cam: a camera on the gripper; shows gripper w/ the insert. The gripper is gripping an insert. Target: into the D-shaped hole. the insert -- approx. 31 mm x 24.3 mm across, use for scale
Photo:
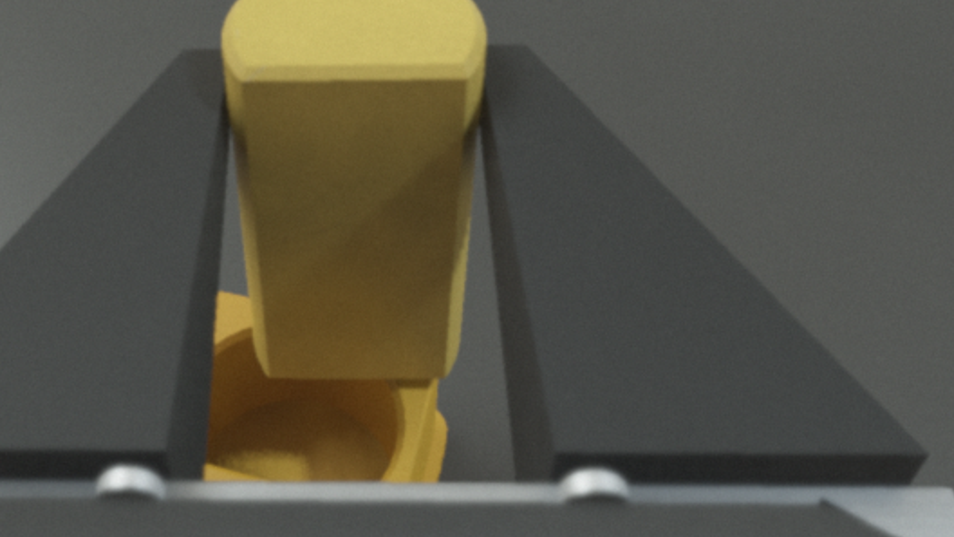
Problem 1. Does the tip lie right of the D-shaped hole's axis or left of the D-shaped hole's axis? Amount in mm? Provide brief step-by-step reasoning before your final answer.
Tip at (356, 333), D-shaped hole at (286, 418)
Gap along the axis ≈ 1.5 mm
Pushed straight in, it lands at (356, 339)
Its miss has a component of 73.0 px right
Scale that way ≈ 6.76 px/mm
Offset = 73.0 / 6.76 = 10.8 mm
Answer: right, 10.8 mm
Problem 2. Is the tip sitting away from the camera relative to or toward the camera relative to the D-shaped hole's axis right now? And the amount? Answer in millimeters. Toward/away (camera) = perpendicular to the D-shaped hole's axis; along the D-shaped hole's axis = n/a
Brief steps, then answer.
Tip at (356, 333), D-shaped hole at (286, 418)
Gap along the axis ≈ 1.5 mm
Pushed straight in, it lands at (356, 339)
Its miss has a component of 75.6 px away from the camera
Scale that way ≈ 5.88 px/mm
Offset = 75.6 / 5.88 = 12.9 mm
Answer: away, 12.9 mm
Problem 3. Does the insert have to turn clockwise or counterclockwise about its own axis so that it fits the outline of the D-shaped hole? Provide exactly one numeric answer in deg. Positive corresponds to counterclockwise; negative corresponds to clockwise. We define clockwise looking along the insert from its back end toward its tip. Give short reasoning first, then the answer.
Across its tip, its midline runs from (262, 333) to (450, 333)
Matched to the D-shaped hole, that would run from (267, 313) to (448, 354)
So it's rolled about 15° counterclockwise
Answer: -15
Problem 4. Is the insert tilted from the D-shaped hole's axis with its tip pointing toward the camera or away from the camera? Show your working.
If it were straight, the insert would be seen about 35° from end-on
It's seen about 37° from end-on
Its back end leans 37 - 35 = 2° away from the camera, so its tip points toward the camera
Answer: toward
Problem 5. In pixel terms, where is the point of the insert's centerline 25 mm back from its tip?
(354, 221)
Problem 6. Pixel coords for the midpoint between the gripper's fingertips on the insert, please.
(353, 61)
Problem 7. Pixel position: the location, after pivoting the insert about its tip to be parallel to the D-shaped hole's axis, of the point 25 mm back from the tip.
(354, 225)
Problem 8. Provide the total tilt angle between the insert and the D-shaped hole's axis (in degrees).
2°
